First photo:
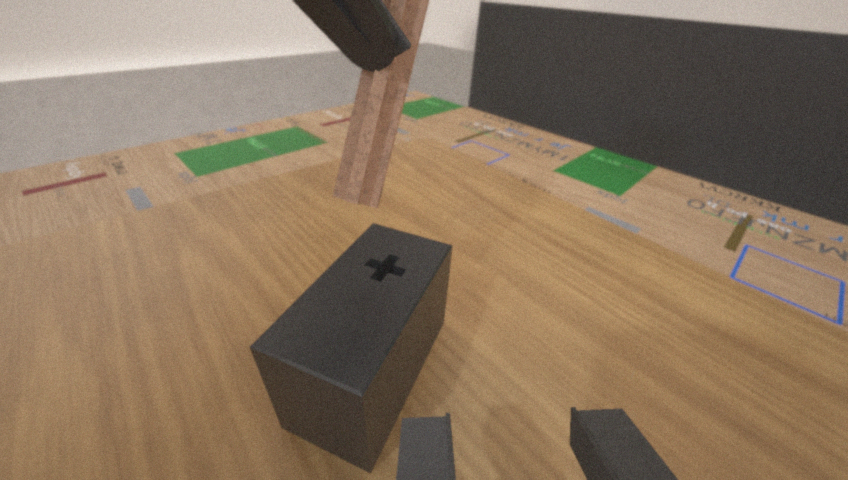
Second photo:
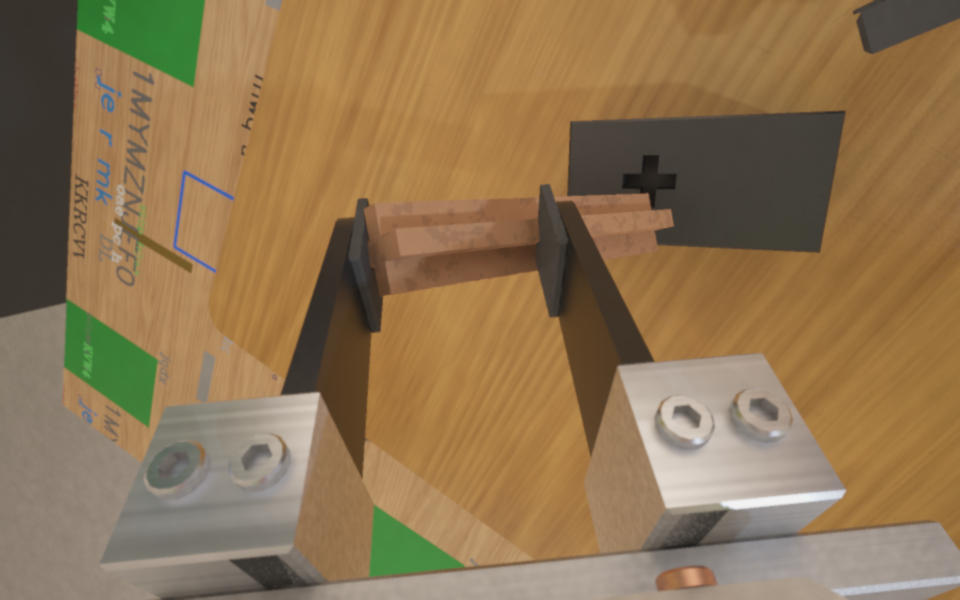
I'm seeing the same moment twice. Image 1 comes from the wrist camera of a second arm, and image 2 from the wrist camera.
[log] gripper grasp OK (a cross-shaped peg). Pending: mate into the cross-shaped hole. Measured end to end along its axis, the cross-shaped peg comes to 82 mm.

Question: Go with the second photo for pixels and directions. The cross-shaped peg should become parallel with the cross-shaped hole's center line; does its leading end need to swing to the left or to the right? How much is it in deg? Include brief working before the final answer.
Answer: Leading end at x=646, y=224
50 mm back along its center line: x=512, y=237
If it were straight, that would be at x=633, y=254
The difference has a component of 127.9 px to the left
At about 4.97 px/mm, that's 127.9 / 4.97 = 25.7 mm
Its rear end leans asin(25.7 / 50) = 31° that way, so its leading end points to the right
Answer: Left, 31°
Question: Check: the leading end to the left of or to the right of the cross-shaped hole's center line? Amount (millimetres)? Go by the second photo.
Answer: Right, 1.3 mm
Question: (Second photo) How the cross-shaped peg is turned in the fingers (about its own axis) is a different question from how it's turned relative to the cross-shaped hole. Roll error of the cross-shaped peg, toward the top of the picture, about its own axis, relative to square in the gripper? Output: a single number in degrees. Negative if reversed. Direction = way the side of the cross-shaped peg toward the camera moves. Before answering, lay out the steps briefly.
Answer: Across its leading end, its midline runs from x=641, y=195 to x=650, y=252
Square in the fingers, that would run from x=645, y=194 to x=646, y=252
So it's rolled about 9° toward the top of the picture
Answer: +9
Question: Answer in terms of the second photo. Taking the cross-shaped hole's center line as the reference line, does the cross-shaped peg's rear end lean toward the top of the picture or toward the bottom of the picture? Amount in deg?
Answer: Up, 1°
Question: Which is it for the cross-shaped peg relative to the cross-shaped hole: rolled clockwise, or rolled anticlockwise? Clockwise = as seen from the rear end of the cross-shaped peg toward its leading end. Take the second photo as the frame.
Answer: Anticlockwise
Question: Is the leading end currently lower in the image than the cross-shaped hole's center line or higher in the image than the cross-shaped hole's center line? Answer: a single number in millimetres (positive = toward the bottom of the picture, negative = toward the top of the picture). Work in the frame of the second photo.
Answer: +10.6
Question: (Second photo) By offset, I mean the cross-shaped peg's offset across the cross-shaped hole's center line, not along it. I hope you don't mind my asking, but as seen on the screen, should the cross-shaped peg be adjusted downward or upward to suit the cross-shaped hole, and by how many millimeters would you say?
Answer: Upward, 10.6 mm
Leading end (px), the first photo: x=355, y=202
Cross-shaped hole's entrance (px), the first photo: x=385, y=267
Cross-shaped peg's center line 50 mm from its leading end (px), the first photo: x=389, y=60
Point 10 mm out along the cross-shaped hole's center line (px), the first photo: x=384, y=247
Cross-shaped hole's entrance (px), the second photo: x=648, y=181
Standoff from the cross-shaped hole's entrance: 27.7 mm
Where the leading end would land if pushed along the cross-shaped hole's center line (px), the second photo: x=649, y=214
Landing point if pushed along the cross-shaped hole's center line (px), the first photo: x=360, y=261
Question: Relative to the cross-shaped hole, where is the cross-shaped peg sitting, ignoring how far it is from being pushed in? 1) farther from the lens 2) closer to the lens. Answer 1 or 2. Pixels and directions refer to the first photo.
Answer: 1
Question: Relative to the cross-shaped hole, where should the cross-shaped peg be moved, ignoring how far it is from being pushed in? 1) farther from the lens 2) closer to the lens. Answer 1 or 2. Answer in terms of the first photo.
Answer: 2
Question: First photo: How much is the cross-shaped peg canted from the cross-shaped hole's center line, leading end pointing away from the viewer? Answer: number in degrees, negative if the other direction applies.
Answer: -27
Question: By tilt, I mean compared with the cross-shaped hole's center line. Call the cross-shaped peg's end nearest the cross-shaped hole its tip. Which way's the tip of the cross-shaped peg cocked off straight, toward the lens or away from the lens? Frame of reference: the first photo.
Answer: Toward
